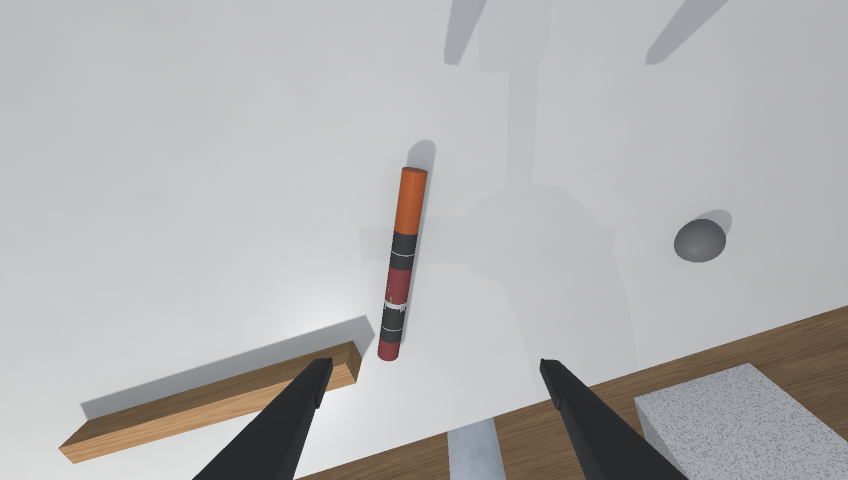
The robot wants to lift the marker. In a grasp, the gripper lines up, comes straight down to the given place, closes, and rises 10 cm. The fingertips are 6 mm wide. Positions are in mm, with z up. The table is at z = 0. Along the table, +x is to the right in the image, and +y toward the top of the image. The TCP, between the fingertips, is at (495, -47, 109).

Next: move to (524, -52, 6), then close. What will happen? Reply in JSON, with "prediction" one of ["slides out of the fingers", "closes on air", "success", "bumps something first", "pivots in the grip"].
{"prediction": "bumps something first"}

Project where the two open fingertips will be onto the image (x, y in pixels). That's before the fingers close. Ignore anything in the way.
(411, 268) and (537, 269)

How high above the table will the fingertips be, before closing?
6 mm
